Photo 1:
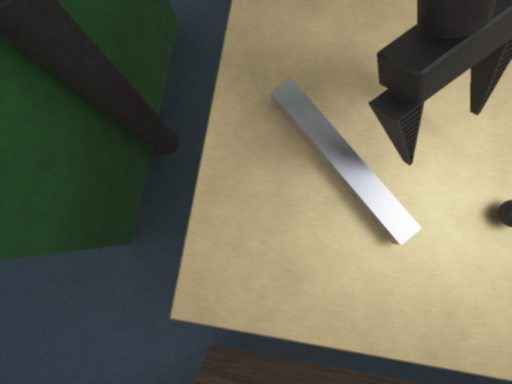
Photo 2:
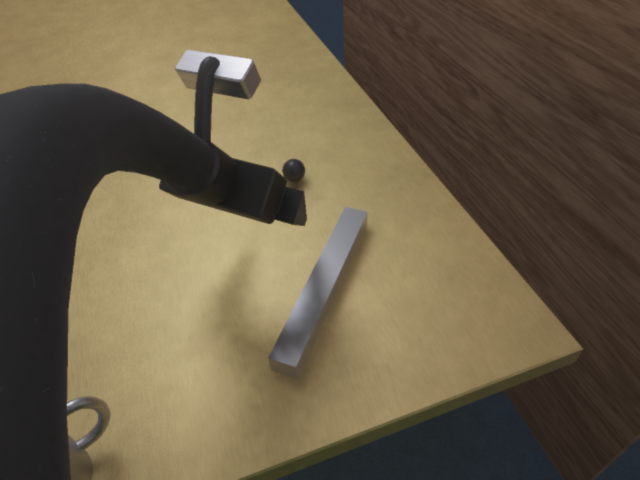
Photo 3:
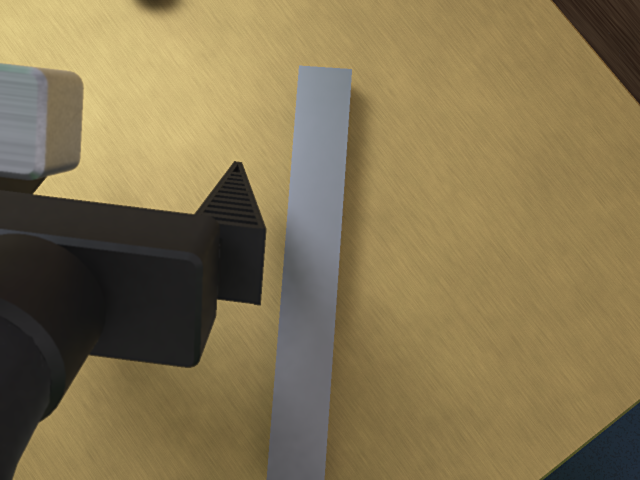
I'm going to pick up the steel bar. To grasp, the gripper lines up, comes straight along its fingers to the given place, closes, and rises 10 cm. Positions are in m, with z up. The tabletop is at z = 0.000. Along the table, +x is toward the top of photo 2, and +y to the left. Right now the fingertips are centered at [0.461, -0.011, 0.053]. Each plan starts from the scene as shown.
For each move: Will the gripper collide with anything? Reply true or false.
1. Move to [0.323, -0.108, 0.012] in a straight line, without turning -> true
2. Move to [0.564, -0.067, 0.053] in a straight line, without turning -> false
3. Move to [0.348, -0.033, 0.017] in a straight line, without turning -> true
